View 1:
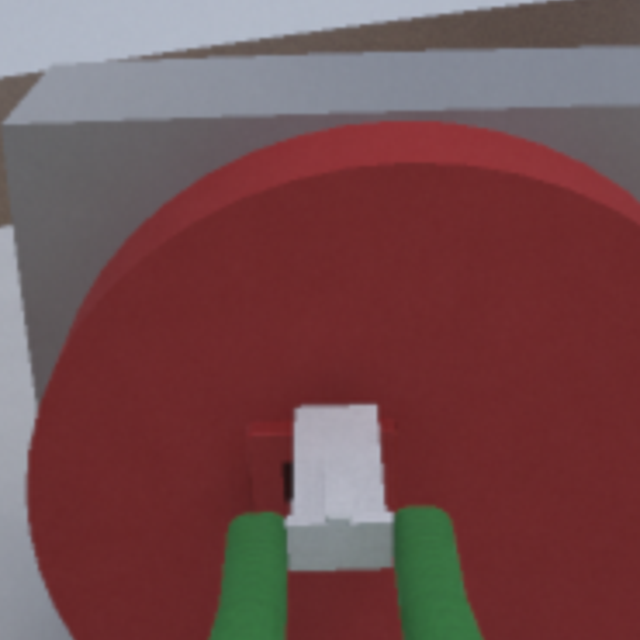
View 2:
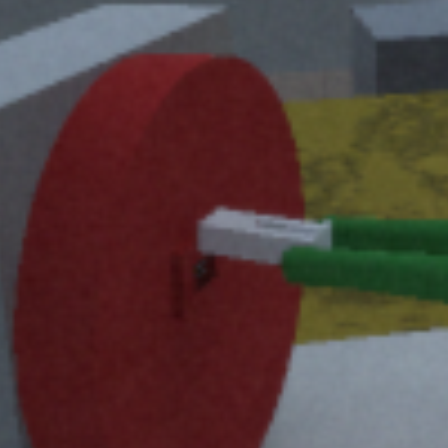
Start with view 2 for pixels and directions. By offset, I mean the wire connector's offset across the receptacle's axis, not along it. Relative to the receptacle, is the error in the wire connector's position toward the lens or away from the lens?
Toward the lens
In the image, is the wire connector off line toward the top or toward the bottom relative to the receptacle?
Toward the top
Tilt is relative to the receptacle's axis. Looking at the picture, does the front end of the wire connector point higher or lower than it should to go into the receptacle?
higher
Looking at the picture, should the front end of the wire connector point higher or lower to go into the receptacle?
lower
